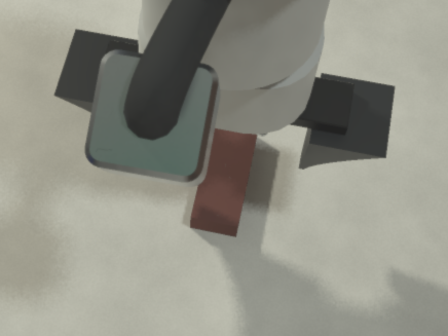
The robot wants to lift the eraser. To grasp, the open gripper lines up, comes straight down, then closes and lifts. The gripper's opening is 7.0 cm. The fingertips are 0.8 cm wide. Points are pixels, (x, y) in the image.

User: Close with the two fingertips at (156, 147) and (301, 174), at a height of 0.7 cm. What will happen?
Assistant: It's held firmly, and lifts cleanly.
